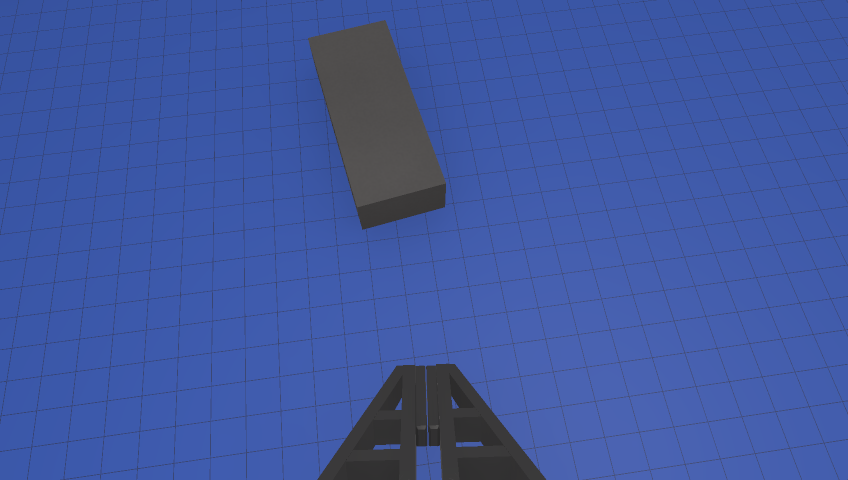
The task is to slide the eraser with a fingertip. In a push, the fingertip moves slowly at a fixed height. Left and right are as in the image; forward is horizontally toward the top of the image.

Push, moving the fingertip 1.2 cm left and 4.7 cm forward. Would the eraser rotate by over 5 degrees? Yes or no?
No
